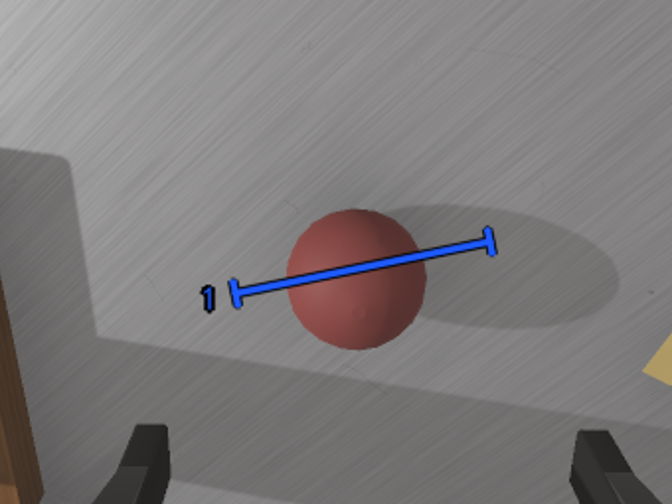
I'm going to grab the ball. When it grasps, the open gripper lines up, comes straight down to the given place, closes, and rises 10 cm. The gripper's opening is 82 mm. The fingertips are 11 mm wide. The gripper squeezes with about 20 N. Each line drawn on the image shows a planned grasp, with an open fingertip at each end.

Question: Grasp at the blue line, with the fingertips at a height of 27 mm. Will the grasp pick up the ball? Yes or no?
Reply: Yes
